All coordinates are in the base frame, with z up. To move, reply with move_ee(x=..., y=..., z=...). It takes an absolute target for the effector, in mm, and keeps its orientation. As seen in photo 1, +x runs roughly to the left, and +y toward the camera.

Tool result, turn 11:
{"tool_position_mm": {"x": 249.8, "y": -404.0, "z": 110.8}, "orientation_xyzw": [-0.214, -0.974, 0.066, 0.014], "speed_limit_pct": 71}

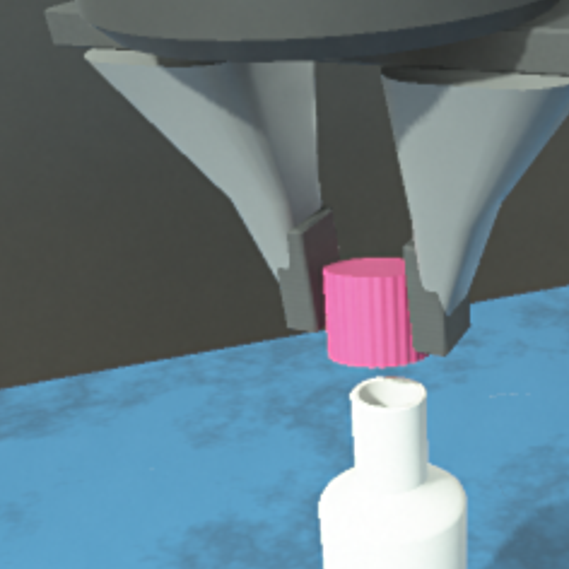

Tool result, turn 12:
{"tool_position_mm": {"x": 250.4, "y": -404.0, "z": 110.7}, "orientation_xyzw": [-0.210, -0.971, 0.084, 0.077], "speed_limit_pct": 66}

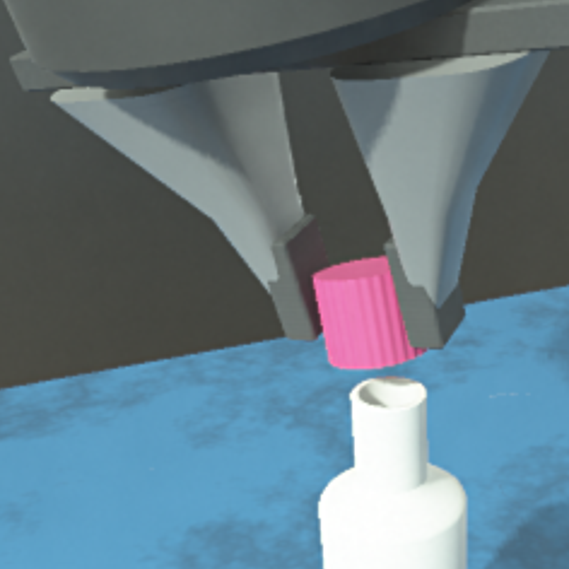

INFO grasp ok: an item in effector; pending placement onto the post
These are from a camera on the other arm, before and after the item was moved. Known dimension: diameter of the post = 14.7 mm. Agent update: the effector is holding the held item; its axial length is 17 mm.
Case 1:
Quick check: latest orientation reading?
[-0.210, -0.971, 0.084, 0.077]
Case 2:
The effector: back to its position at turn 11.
move_ee(x=249.8, y=-404.0, z=110.8)
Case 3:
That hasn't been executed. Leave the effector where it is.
move_ee(x=250.4, y=-404.0, z=110.7)
